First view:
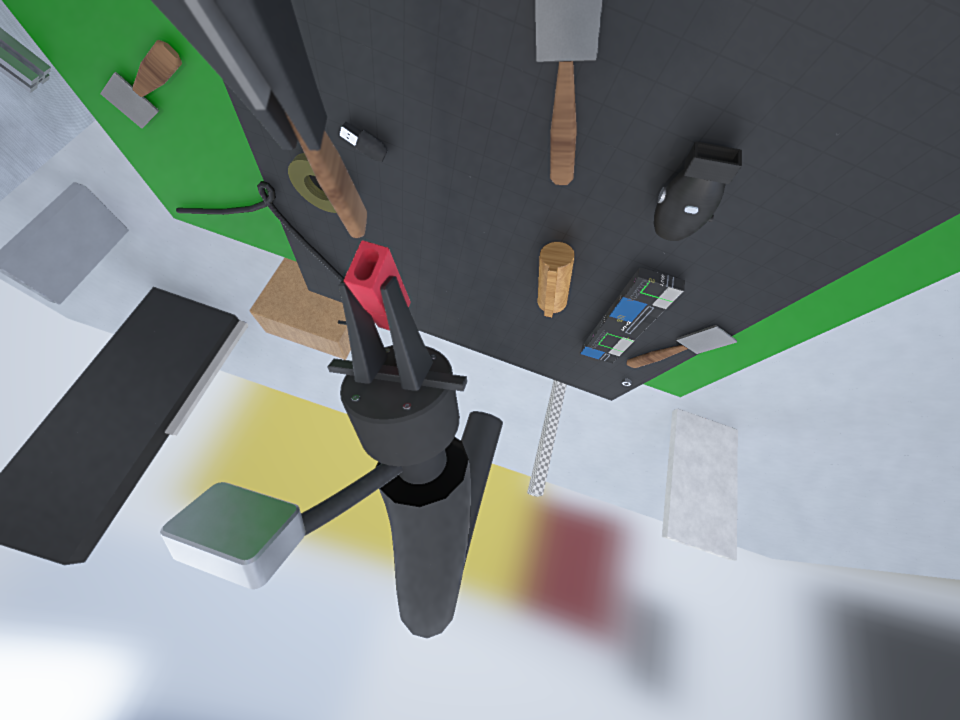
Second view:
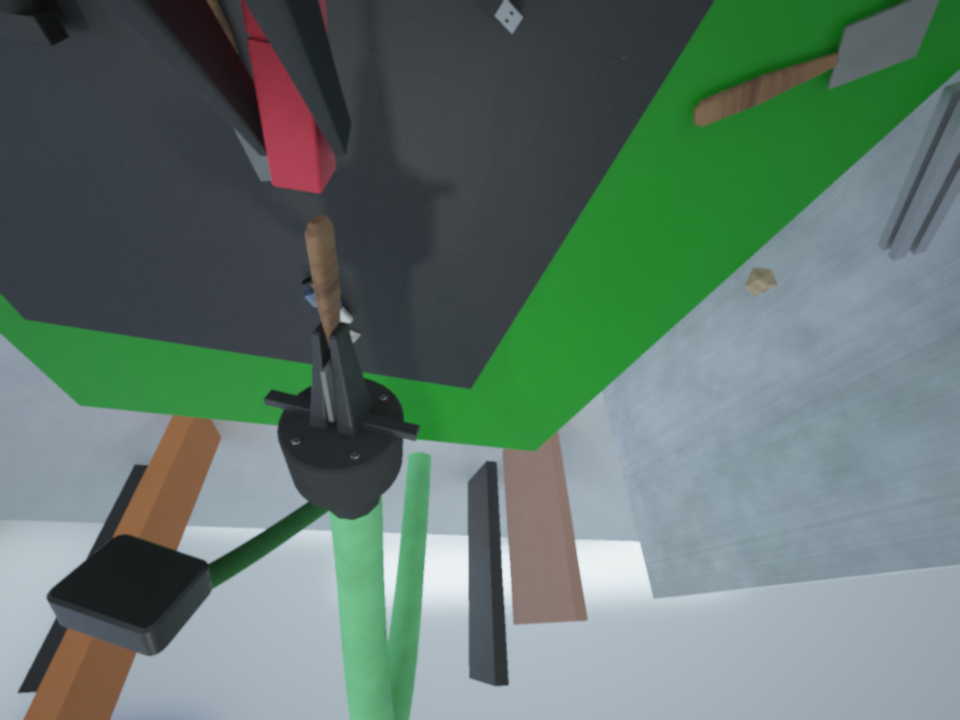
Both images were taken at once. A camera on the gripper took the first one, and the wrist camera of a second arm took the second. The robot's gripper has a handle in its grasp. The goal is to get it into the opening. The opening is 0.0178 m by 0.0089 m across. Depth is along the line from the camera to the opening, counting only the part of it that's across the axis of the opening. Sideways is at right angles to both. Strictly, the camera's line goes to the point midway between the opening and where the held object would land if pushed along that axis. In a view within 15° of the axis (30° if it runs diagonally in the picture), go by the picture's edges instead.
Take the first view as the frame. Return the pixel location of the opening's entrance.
(366, 264)
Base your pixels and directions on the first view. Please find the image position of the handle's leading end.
(361, 227)
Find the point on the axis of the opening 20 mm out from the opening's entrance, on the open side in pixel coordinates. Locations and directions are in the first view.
(353, 241)
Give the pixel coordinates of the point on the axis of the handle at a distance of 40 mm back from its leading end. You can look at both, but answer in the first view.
(323, 158)
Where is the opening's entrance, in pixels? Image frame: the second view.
(306, 176)
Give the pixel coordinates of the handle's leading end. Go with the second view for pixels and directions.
(317, 219)
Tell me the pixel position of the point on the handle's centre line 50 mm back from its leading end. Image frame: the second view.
(331, 320)
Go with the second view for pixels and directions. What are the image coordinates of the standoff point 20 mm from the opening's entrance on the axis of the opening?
(312, 232)
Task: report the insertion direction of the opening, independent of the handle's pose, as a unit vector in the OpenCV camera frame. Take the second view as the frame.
[0.19, -0.71, -0.68]
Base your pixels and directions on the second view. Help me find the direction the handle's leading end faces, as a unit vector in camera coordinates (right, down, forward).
[0.16, -0.71, -0.68]
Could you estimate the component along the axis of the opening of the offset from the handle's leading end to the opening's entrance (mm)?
18.5 mm
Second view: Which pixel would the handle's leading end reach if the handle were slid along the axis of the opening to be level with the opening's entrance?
(312, 168)
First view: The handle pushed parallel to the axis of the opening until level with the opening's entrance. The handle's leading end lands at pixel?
(372, 250)
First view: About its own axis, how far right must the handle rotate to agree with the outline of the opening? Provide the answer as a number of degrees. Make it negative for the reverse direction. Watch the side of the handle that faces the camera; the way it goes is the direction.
-14
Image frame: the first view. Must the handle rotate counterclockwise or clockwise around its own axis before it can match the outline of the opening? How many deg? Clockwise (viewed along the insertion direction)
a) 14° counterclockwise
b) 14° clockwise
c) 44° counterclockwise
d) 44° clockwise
b
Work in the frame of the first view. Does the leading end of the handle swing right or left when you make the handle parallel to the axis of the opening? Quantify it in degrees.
Left, 1°
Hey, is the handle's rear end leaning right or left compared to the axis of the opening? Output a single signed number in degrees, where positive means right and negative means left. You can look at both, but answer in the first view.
-1
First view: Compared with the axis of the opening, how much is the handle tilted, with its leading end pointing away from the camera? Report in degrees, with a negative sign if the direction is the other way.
-1
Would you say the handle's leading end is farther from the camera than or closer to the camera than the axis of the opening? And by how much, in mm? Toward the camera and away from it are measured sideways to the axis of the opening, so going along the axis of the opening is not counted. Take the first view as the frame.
Farther, 5.8 mm
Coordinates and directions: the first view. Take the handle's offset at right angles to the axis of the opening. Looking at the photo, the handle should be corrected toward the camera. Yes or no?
Yes
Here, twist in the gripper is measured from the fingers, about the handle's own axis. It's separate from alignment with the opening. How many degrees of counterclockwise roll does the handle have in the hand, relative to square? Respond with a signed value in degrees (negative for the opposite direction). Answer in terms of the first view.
0
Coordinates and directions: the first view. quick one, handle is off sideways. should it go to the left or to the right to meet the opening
to the left
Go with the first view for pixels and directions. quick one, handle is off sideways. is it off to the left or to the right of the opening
to the right
